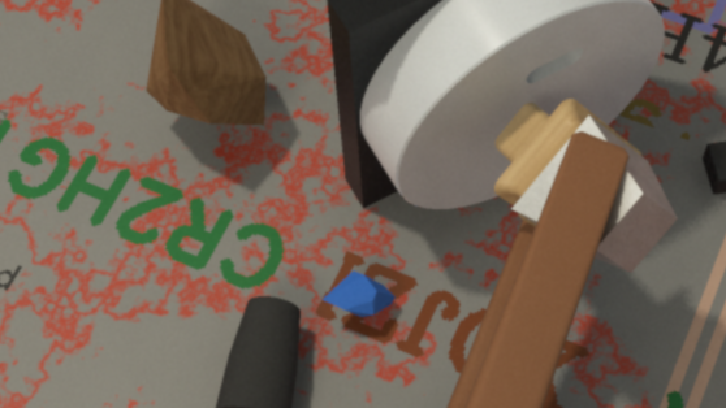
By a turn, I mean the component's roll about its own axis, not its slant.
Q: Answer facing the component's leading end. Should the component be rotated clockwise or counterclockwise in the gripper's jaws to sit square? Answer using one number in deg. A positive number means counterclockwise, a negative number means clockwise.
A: +30
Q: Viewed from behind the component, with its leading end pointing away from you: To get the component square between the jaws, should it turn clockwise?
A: yes
